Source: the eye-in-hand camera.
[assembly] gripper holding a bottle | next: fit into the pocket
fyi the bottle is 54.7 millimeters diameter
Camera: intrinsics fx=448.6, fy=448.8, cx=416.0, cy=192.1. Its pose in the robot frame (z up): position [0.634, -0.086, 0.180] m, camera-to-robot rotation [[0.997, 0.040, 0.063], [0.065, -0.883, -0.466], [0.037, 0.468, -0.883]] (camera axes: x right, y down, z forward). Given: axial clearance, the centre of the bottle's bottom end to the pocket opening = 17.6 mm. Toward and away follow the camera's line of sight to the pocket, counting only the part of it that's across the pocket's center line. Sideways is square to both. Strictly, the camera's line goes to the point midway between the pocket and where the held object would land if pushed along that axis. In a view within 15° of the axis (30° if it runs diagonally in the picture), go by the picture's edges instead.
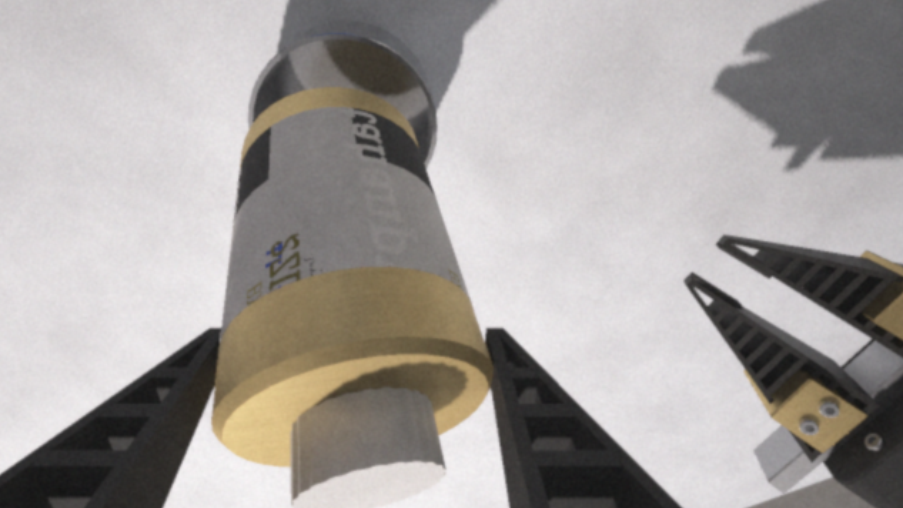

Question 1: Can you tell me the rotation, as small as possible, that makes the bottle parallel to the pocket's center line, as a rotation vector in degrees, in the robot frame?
[-15, -11, 0]
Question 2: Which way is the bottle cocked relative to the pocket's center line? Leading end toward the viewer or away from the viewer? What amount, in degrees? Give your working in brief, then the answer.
Leading end at [333, 159]
50 mm back along its center line: [348, 289]
If it were straight, that would be at [304, 250]
The difference has a component of 34.5 px away from the viewer
At about 3.46 px/mm, that's 34.5 / 3.46 = 10.0 mm
Its rear end leans asin(10.0 / 50) = 12° that way, so its leading end points toward the viewer
Answer: toward, 12°
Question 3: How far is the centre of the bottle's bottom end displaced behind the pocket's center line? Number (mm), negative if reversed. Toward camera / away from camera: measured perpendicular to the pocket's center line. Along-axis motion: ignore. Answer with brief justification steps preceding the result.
Leading end at [333, 159], pocket at [343, 131]
Gap along the axis ≈ 17.6 mm
Pushed straight in, it lands at [339, 139]
Its miss has a component of 8.7 px away from the viewer
Scale that way ≈ 2.63 px/mm
Offset = 8.7 / 2.63 = 3.3 mm
Answer: 3.3
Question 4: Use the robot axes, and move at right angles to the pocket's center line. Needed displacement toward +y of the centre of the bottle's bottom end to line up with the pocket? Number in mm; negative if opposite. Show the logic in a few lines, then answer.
Move to the right ≈ 0.7 mm, along [0.96, -0.29, 0.00]
Move away from the viewer ≈ -3.3 mm, along [-0.29, -0.96, 0.00]
y: 0.7 × -0.29 + -3.3 × -0.96 = 3.0 mm
Answer: 3.0
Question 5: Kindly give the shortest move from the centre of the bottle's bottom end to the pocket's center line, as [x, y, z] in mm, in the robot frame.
[1.6, 3.0, 0.0]
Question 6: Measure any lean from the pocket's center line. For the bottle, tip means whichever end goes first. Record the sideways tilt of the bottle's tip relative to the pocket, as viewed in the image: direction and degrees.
Left, 15°
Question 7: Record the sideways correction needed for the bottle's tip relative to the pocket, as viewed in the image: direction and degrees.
Right, 15°
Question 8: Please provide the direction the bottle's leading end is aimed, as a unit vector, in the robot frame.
[-0.19, 0.26, -0.95]
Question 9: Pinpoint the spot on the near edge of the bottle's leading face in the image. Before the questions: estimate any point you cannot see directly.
[358, 93]
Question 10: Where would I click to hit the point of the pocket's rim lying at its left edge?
[254, 102]
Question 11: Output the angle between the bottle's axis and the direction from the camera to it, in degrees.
39°
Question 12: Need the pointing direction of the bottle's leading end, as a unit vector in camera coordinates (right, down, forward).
[-0.20, -0.68, 0.70]
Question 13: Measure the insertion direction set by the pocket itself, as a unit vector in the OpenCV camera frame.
[-0.04, -0.47, 0.88]
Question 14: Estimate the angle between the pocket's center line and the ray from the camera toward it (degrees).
21°
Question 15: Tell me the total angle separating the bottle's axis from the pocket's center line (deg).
19°
